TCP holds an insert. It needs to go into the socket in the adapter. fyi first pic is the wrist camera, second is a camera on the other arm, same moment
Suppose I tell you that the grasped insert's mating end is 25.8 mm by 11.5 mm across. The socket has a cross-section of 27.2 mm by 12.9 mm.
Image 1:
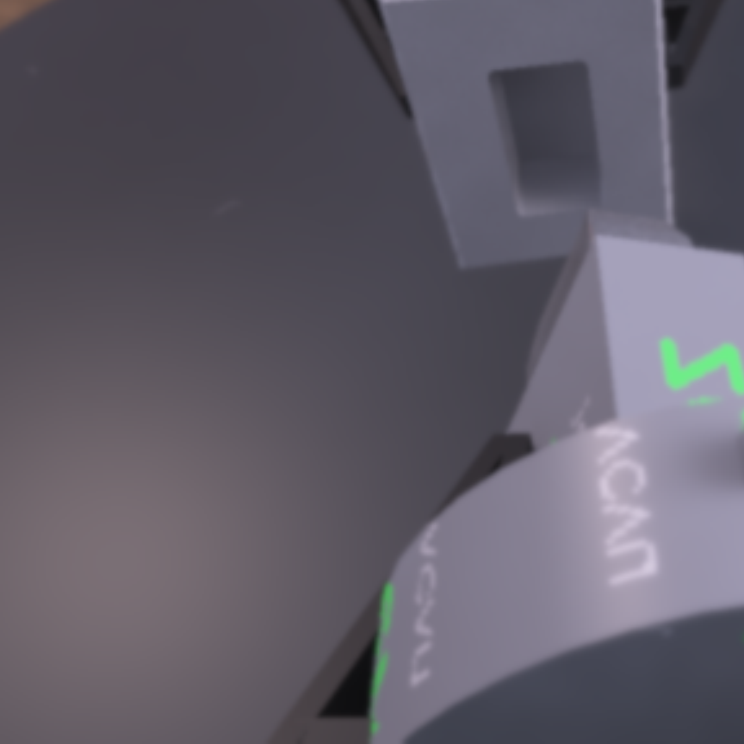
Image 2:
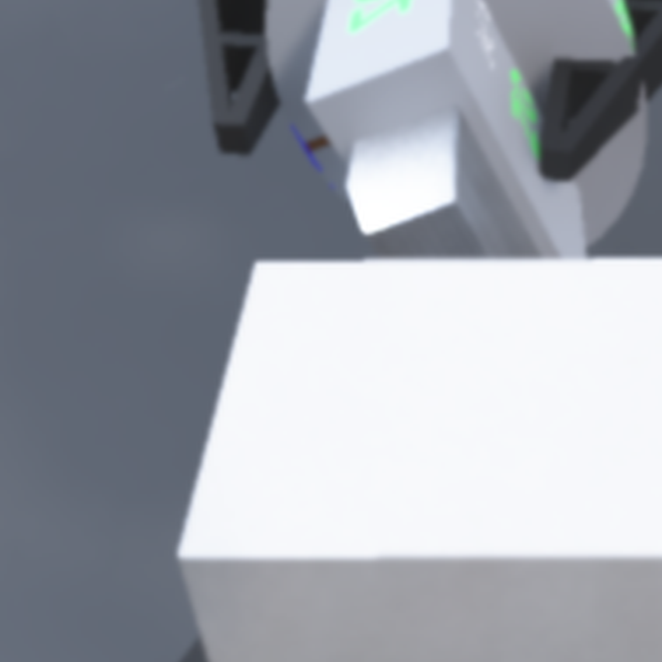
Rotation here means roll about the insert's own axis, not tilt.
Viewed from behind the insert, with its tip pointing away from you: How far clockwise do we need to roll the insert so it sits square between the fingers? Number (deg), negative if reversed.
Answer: -23
